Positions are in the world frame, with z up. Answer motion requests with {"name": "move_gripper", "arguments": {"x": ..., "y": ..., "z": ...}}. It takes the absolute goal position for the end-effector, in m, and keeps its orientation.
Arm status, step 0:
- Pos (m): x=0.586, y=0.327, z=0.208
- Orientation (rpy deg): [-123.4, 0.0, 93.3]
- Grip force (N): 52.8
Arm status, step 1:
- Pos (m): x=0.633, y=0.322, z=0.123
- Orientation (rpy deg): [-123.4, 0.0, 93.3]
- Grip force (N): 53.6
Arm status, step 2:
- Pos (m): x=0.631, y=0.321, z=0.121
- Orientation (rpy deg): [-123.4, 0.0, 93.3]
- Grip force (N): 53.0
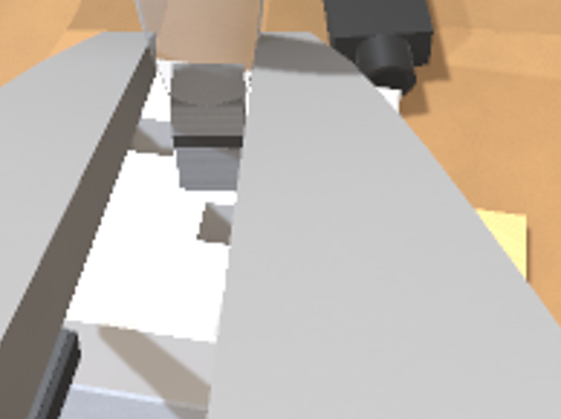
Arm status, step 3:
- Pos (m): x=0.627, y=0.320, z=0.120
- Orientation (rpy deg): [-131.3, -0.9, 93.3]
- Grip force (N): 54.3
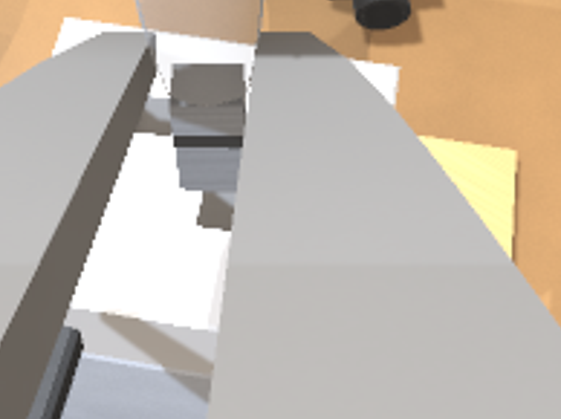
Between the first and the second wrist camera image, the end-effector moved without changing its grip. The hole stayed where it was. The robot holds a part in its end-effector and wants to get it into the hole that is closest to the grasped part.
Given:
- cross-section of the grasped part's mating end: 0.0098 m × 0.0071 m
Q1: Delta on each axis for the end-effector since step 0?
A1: x=0.041, y=-0.007, z=-0.088
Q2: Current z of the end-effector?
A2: 0.120 m
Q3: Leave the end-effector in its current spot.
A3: {"name": "move_gripper", "arguments": {"x": 0.627, "y": 0.320, "z": 0.120}}
